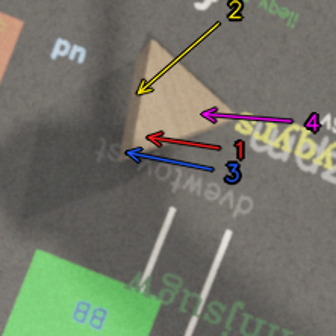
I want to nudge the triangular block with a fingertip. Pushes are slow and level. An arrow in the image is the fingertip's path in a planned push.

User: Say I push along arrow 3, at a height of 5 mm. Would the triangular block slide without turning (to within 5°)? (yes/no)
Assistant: no
